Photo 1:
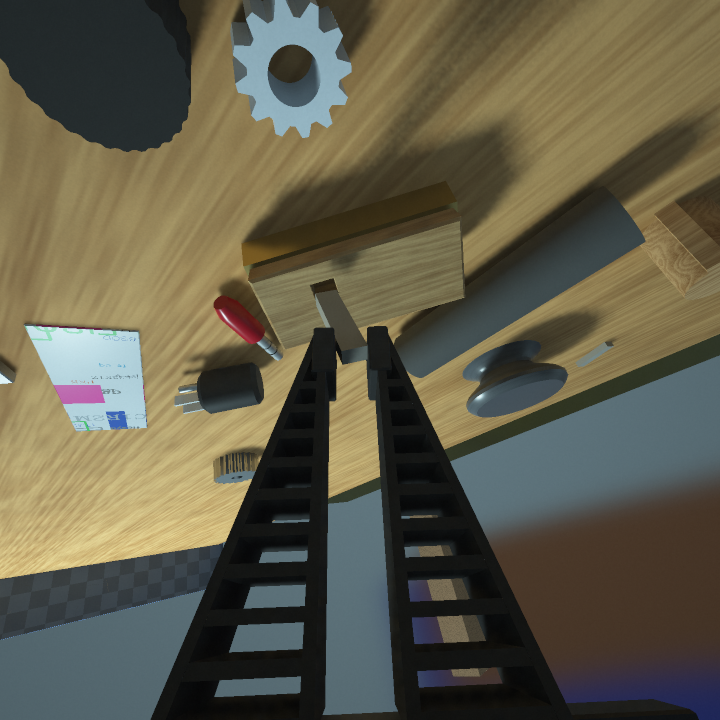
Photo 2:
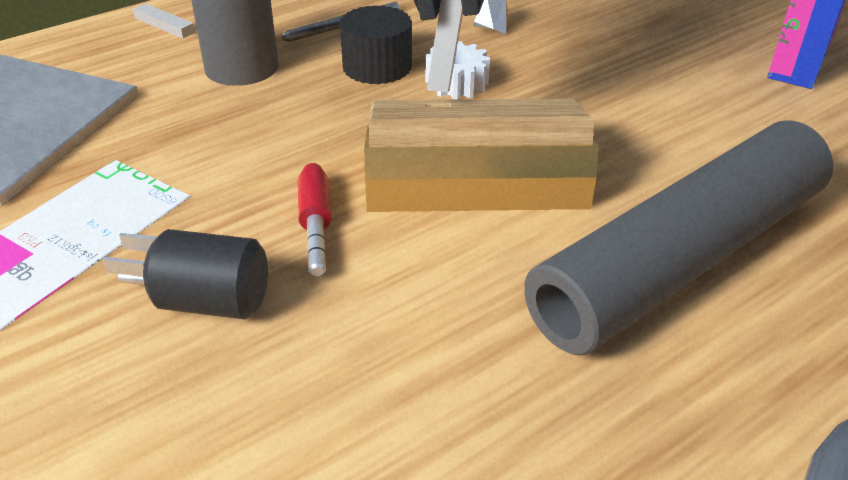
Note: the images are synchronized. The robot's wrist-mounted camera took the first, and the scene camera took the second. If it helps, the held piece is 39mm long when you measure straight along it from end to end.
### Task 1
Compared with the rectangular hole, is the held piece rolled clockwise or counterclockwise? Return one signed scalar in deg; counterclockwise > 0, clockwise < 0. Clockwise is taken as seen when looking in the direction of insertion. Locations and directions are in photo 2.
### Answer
-13

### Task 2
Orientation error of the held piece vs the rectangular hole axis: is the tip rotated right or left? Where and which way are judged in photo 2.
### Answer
left

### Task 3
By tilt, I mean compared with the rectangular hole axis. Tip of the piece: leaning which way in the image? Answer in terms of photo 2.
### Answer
Left
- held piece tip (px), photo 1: [326, 297]
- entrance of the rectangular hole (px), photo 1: [324, 288]
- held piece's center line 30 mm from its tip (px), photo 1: [347, 339]
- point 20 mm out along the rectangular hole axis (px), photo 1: [328, 315]
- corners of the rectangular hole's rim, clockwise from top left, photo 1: [310, 285], [333, 278], [338, 292], [315, 299]
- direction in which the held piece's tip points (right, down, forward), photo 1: [-0.31, -0.60, 0.74]
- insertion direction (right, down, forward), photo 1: [-0.15, -0.65, 0.75]
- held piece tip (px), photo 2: [438, 89]
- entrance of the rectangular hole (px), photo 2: [438, 105]
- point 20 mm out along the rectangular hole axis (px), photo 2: [438, 55]
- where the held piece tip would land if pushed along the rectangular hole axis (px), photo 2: [438, 105]
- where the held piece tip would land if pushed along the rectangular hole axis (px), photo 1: [324, 289]

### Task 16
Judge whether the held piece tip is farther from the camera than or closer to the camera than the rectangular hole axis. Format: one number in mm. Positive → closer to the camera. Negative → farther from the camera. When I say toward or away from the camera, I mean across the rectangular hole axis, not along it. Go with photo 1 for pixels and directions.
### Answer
-0.5

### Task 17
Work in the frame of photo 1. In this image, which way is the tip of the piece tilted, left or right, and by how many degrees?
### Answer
Left, 9 degrees

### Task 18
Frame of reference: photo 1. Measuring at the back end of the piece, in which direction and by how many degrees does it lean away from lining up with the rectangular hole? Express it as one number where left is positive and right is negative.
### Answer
-9°
